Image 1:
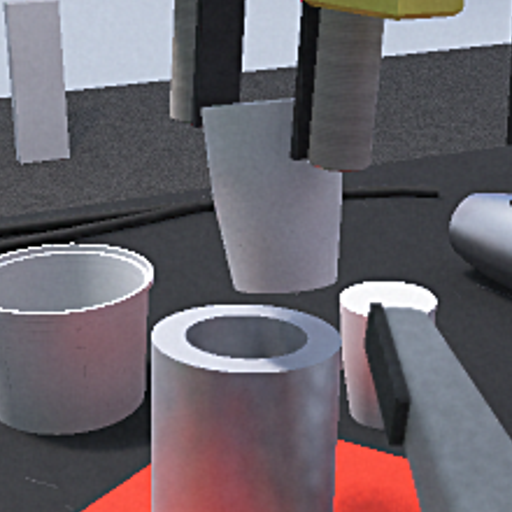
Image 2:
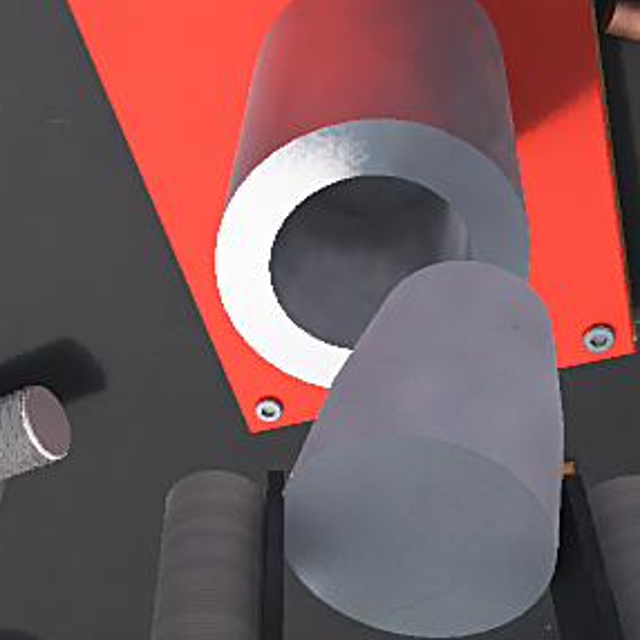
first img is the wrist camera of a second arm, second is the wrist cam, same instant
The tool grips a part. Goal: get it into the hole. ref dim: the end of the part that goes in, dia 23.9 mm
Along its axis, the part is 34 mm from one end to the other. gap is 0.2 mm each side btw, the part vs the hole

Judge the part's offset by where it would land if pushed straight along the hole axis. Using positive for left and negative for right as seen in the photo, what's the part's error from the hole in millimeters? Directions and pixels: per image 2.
-10.5 mm
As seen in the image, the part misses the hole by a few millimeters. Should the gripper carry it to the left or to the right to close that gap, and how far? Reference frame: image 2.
To the left, 10.5 mm
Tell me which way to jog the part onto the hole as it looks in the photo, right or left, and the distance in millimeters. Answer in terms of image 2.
Left, 10.5 millimeters
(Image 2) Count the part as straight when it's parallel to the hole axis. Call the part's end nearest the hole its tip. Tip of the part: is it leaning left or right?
Right.
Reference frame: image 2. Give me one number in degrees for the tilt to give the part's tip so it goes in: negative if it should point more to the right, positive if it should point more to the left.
+9.9°
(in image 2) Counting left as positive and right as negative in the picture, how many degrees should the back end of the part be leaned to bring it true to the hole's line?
-9.9°
